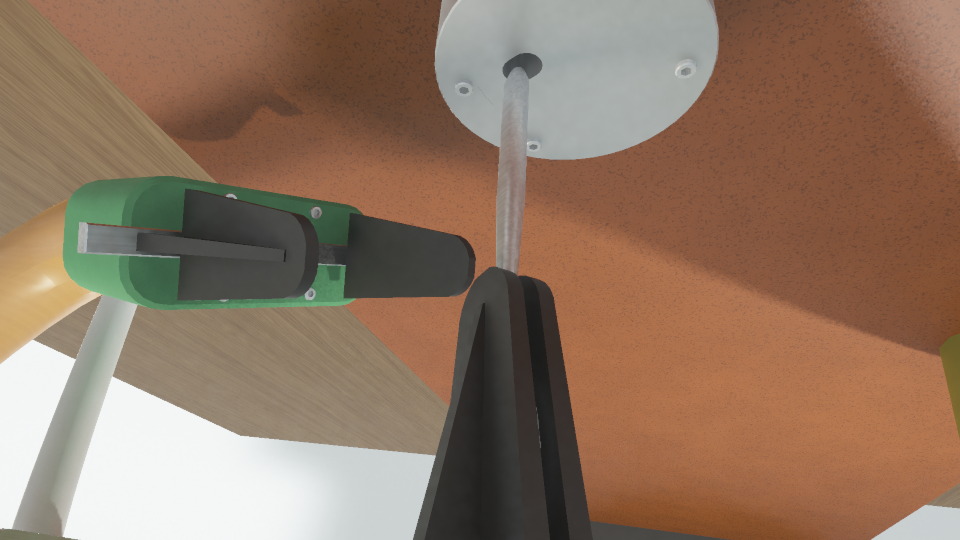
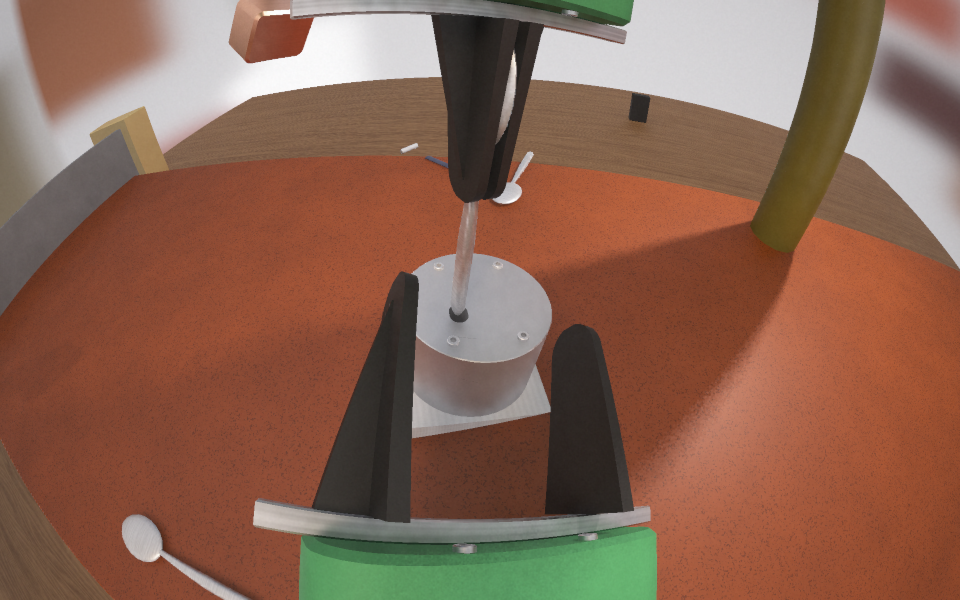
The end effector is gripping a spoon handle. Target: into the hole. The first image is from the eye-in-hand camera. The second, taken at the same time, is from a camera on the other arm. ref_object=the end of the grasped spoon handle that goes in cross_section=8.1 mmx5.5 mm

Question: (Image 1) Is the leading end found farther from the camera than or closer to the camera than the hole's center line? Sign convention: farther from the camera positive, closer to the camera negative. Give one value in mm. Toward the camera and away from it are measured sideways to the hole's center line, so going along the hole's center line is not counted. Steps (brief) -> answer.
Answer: Image 1: leading end at (516, 73), hole at (522, 68)
Image 2: leading end at (456, 311), hole at (458, 313)
Let g be the gap along the axis, d the offset away from image 1's camera, and s the offset to the right in image 1
s ≈ -1.4 mm
In image 1 it looks 1.3 mm out along the axis: 0.7 g + 0.72 d = 1.3
In image 2 it looks 0.8 mm out along the axis: 0.69 g - 0.31 d + 0.65 s = 0.8
Solving: g = 2.3 mm, d = -0.4 mm
=> -0.4
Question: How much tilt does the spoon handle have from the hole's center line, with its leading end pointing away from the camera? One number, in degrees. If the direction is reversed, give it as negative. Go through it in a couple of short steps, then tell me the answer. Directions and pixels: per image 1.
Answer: If it were straight, the spoon handle would be seen about 45° from end-on
It's seen about 45° from end-on
Its rear end leans 45 - 45 = 0°
=> 0
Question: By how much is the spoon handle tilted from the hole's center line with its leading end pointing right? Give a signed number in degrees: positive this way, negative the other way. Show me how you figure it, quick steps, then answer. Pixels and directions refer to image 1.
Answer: Leading end at (516, 73)
50 mm back along its center line: (508, 235)
If it were straight, that would be at (509, 235)
The difference has a component of 0.8 px left
At about 4.34 px/mm, that's 0.8 / 4.34 = 0.2 mm
Its rear end leans asin(0.2 / 50) = 0° that way
=> 0
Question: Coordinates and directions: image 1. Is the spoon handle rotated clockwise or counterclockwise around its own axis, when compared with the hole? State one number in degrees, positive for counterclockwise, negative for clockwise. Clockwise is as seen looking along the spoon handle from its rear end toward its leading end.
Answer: 19
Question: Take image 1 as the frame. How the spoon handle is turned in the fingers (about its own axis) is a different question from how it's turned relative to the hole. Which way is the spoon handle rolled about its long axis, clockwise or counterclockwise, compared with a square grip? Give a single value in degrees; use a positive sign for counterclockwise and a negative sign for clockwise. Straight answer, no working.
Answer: 0
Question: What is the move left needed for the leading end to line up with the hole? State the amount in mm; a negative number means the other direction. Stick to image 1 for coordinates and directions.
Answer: -1.4
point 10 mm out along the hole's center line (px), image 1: (521, 96)
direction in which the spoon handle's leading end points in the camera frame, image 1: [0.07, -0.90, 0.42]
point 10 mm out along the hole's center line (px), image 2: (460, 298)
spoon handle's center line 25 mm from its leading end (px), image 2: (462, 270)
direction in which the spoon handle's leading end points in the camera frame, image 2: [-0.13, 0.71, 0.69]
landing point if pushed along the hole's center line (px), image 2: (456, 314)
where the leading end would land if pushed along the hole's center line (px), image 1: (517, 67)
